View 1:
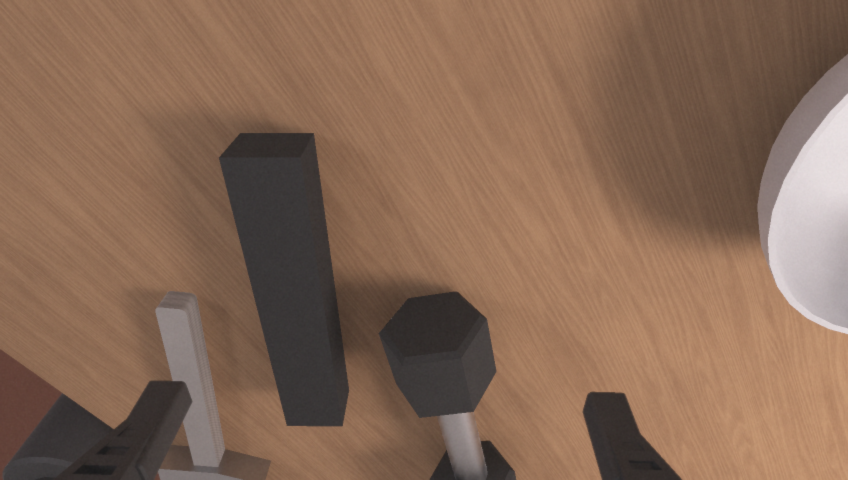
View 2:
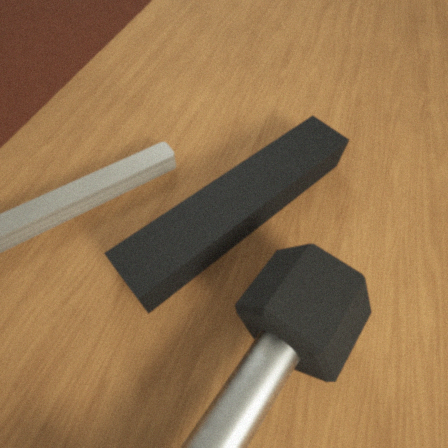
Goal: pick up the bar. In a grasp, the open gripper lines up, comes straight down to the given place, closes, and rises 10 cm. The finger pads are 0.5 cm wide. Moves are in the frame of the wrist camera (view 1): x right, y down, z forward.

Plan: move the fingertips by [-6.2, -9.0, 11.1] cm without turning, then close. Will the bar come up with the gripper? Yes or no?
No

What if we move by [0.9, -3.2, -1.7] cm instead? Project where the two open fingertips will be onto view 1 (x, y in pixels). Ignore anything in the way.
[195, 266] and [651, 277]

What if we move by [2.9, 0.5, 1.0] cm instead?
[316, 400] and [682, 409]
